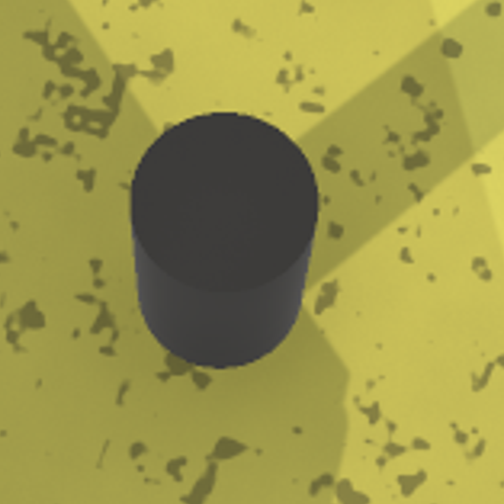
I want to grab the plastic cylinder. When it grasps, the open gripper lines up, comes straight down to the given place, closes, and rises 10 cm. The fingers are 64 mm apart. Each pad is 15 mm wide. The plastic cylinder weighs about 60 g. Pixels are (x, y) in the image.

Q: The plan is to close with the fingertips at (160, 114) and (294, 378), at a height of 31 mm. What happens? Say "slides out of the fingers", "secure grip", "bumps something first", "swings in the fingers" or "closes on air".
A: secure grip
